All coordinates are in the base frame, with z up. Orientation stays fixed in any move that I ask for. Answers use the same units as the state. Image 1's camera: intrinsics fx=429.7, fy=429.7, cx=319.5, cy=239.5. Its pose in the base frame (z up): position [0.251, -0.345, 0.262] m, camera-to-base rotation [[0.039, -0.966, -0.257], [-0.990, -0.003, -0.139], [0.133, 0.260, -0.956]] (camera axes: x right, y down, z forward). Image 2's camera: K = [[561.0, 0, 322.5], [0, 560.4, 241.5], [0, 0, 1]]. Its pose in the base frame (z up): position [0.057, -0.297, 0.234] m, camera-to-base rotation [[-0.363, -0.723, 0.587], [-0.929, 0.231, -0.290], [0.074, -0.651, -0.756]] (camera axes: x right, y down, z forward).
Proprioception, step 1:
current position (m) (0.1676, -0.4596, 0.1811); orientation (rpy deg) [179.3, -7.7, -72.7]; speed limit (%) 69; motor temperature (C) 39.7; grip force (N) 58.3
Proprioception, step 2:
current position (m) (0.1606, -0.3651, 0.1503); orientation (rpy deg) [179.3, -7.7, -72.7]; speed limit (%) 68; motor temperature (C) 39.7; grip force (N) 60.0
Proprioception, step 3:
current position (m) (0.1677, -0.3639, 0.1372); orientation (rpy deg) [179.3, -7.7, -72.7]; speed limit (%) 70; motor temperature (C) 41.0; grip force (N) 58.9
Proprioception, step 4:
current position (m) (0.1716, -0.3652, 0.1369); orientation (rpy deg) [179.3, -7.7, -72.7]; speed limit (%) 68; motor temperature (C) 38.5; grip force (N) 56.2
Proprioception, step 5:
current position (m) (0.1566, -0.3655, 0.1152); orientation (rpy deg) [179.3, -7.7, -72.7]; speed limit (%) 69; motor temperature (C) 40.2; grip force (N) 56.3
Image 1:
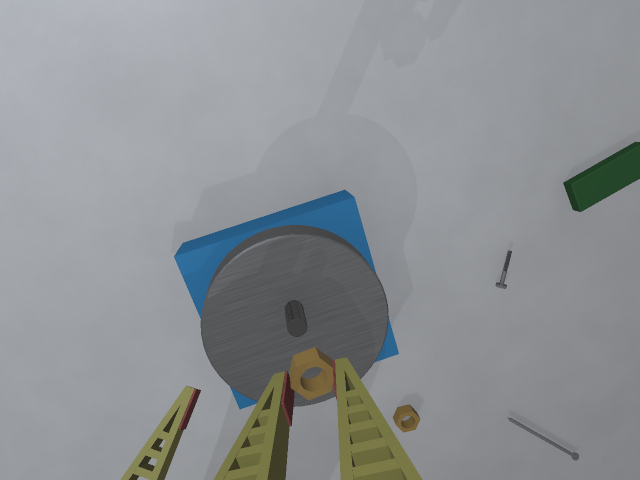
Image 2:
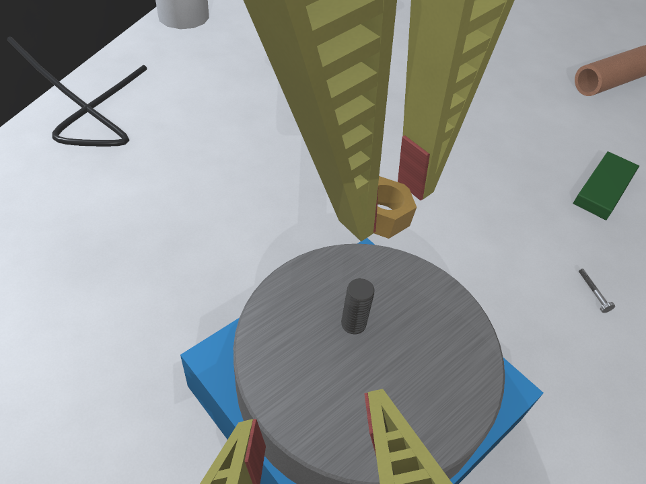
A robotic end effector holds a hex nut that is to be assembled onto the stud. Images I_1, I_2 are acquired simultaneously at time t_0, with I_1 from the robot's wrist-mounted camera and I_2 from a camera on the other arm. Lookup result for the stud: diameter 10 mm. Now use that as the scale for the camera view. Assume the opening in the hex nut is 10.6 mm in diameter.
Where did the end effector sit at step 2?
(0.1606, -0.3651, 0.1503)
